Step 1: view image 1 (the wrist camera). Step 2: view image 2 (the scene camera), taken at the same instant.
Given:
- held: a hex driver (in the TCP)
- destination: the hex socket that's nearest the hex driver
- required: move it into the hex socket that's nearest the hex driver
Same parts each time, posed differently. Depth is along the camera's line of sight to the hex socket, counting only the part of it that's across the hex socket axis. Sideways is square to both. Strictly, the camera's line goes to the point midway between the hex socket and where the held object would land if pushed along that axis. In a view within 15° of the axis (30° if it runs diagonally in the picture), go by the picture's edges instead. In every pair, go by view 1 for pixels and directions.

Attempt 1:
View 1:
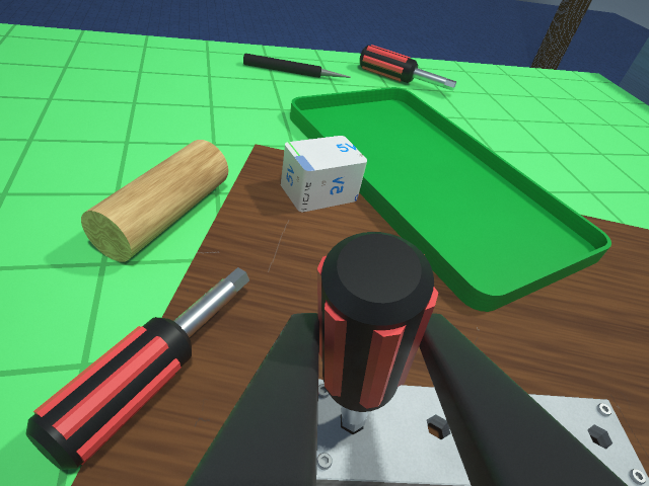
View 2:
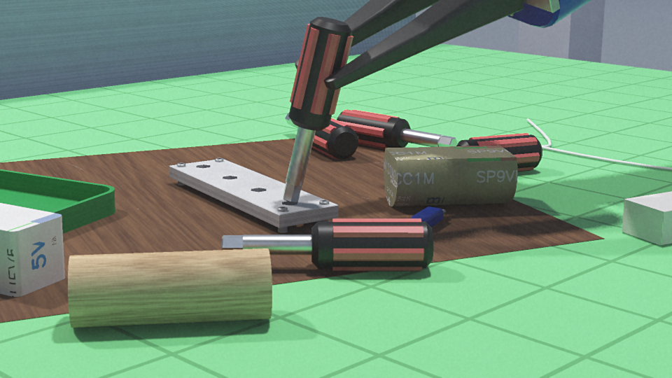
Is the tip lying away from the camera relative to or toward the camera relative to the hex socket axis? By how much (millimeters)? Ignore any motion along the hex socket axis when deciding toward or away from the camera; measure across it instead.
0 mm
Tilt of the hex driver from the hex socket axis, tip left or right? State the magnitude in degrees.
Right, 4°
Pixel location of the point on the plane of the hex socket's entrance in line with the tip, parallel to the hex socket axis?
(351, 421)

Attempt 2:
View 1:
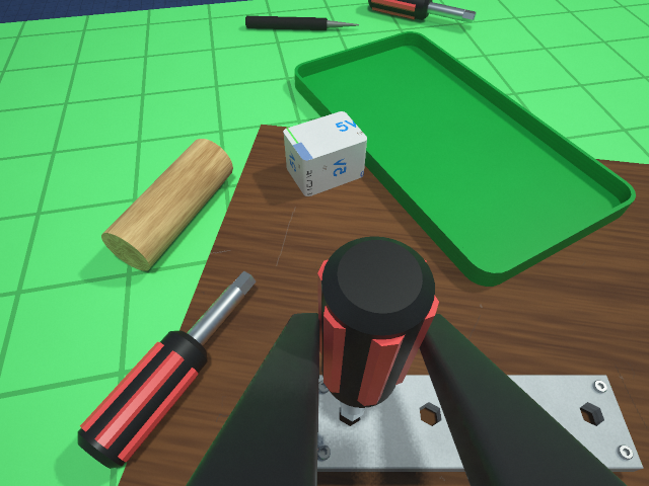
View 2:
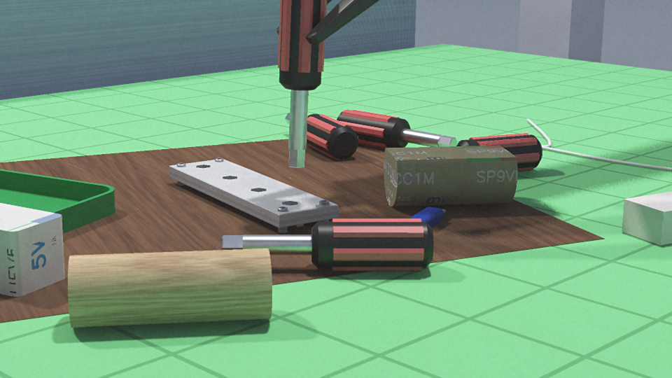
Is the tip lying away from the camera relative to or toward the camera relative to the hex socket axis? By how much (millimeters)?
Toward, 4 mm
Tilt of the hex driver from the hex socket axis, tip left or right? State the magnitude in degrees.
Left, 1°
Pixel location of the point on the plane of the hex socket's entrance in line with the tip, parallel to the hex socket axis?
(349, 423)

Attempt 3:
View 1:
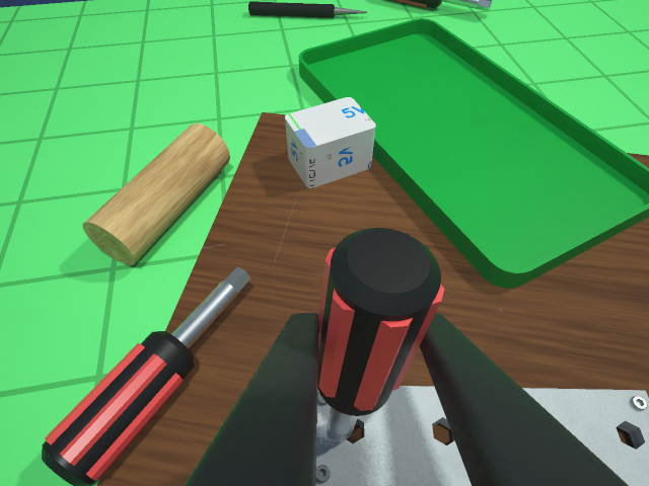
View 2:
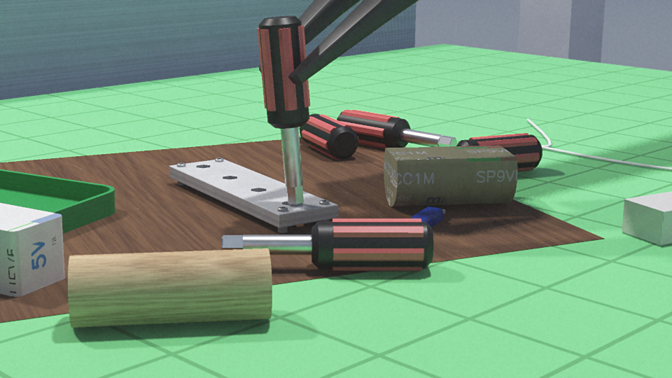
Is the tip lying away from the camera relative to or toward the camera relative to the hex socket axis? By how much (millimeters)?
Toward, 1 mm
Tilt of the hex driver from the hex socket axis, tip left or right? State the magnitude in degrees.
Left, 4°
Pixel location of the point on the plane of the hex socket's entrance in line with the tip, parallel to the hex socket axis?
(338, 430)

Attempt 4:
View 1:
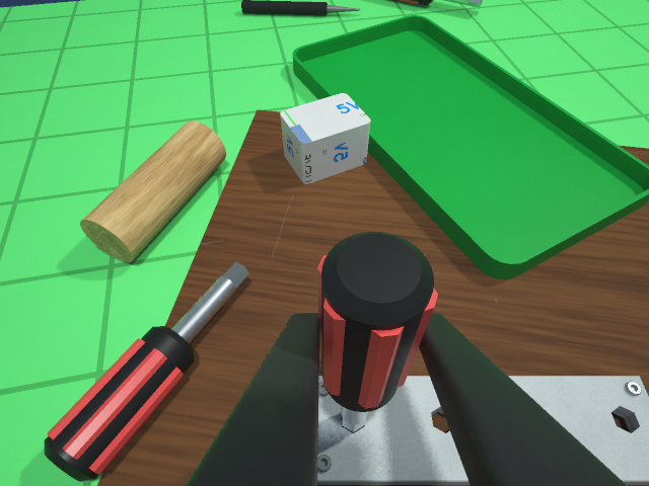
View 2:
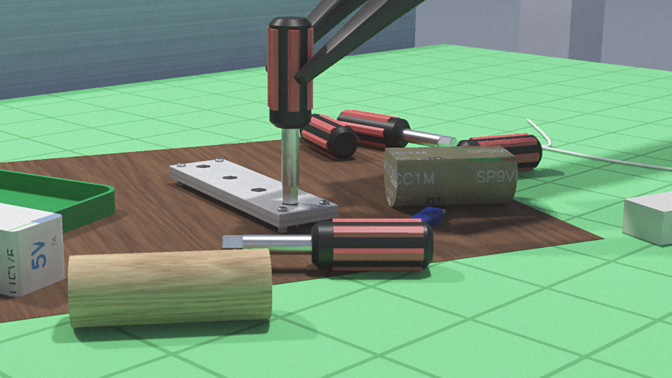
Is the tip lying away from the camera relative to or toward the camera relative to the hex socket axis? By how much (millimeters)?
0 mm
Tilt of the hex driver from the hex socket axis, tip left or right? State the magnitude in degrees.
0°
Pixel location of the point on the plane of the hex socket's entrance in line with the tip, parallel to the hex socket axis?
(352, 419)

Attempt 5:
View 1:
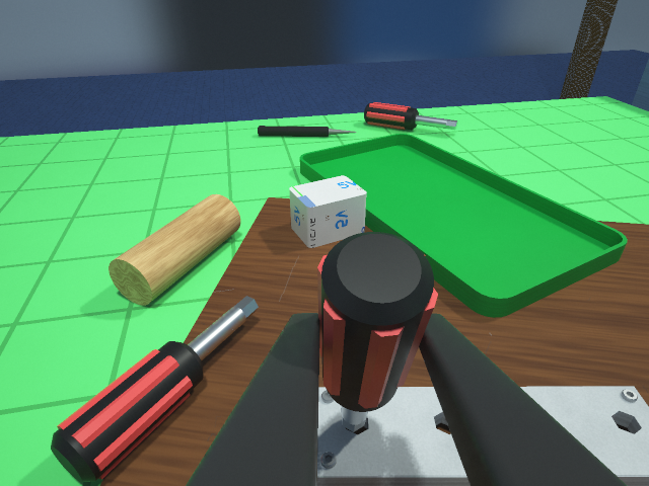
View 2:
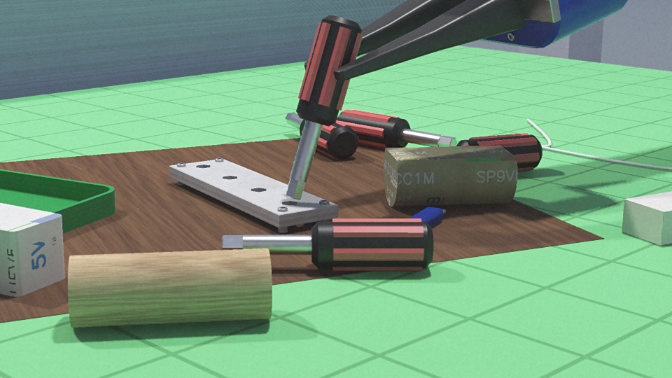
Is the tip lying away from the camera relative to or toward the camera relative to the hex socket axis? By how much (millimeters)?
Toward, 1 mm
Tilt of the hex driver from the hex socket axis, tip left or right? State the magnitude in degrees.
Left, 2°
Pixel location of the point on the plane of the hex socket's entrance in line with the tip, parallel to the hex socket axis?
(352, 424)
